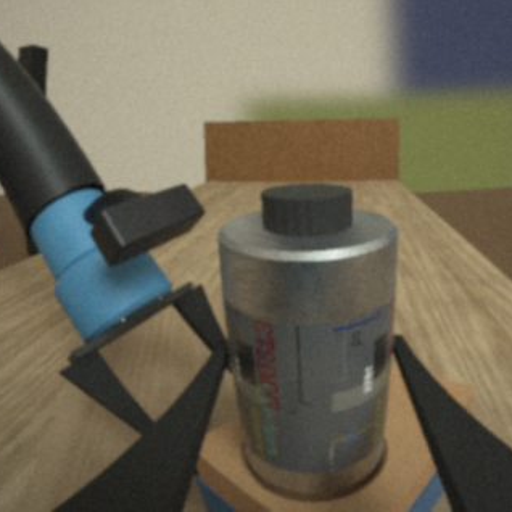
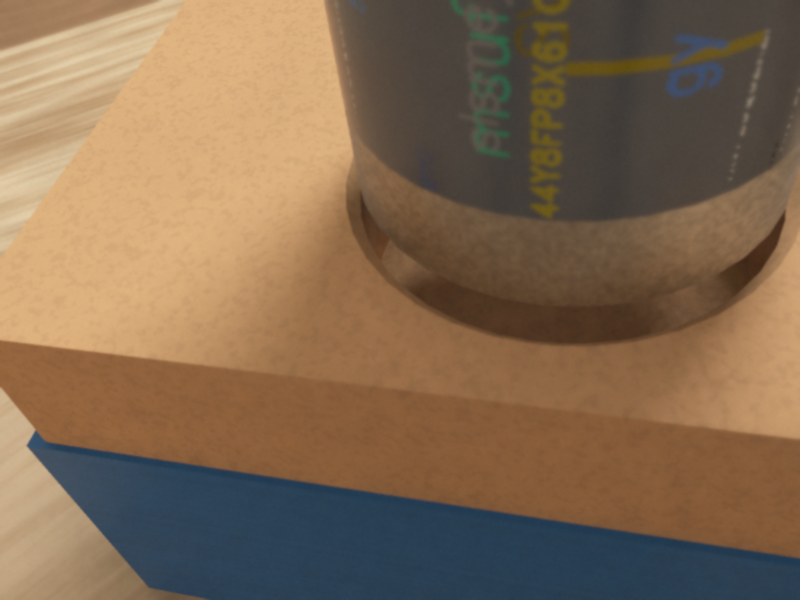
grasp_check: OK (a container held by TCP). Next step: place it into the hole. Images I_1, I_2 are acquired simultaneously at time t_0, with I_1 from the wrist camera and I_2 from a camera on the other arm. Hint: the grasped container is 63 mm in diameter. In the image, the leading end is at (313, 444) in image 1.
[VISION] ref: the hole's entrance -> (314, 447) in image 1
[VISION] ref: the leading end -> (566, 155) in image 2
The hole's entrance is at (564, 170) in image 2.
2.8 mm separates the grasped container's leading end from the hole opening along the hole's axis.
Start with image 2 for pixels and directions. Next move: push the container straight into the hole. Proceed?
Yes. It's lined up and straight, so slide it straight in.
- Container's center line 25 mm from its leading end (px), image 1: (312, 409)
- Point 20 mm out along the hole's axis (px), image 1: (313, 420)
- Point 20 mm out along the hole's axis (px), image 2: (570, 56)
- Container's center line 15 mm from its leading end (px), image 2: (571, 70)
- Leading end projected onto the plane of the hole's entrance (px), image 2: (565, 170)
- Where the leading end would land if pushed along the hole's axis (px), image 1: (313, 447)
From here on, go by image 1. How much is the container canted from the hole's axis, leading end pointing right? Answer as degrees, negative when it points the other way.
0
